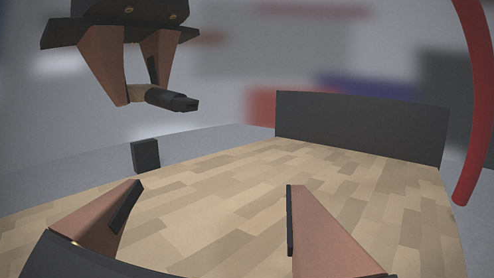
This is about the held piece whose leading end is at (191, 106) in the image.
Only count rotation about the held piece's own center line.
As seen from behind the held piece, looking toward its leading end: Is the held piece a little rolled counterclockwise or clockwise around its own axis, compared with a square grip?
Counterclockwise
